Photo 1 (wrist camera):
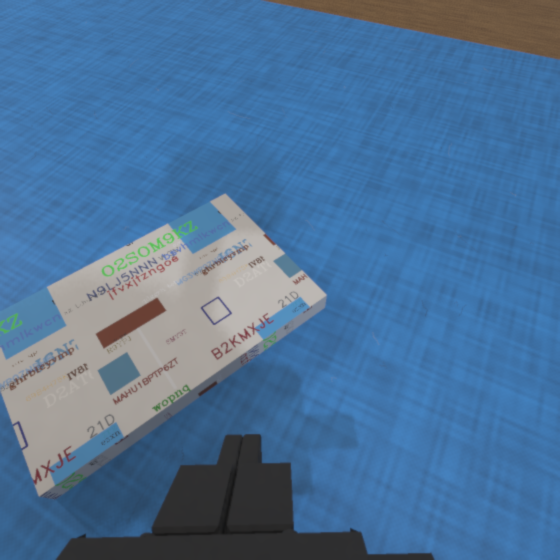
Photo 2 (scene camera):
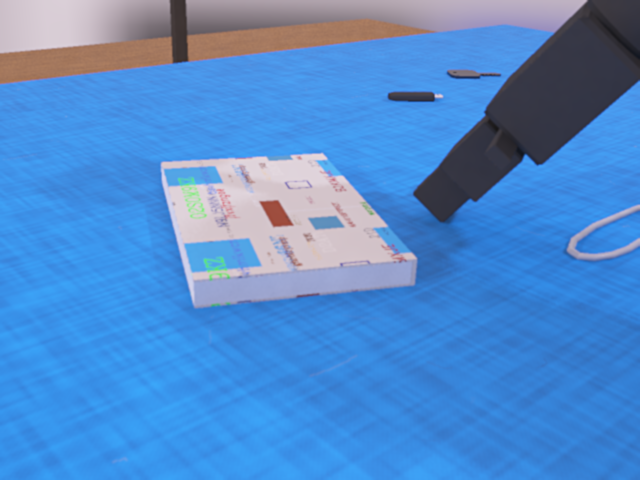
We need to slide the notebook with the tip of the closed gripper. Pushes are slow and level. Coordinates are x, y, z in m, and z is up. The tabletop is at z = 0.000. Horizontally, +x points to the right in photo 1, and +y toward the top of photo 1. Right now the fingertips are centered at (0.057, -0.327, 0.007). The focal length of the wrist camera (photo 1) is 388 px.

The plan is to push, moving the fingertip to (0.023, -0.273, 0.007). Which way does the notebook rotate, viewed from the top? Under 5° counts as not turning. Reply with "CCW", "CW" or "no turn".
no turn
